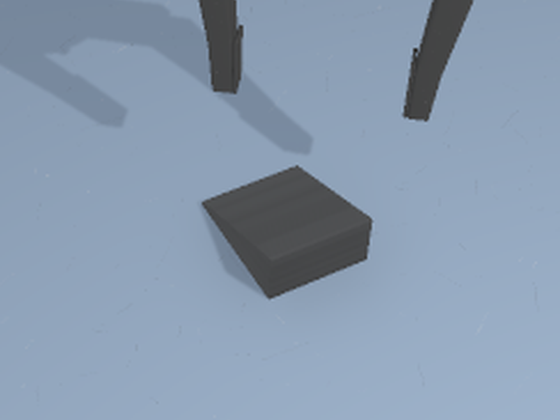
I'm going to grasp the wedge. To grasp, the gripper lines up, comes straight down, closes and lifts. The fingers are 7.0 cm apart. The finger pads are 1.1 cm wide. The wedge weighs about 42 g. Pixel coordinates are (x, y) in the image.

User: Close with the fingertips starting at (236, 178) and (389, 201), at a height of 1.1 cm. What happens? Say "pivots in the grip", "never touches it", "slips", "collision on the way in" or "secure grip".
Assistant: slips
